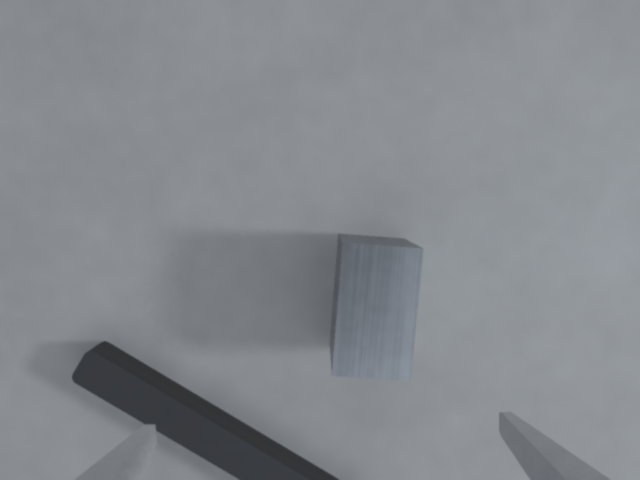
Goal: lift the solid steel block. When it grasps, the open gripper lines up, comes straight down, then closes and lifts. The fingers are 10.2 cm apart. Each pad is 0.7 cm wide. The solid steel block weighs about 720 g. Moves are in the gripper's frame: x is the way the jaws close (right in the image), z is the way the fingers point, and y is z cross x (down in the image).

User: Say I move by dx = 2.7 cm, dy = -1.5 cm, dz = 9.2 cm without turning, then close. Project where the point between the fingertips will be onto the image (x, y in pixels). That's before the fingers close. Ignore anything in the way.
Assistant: (378, 301)

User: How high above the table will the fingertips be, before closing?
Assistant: 1.8 cm

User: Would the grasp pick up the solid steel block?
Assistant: Yes
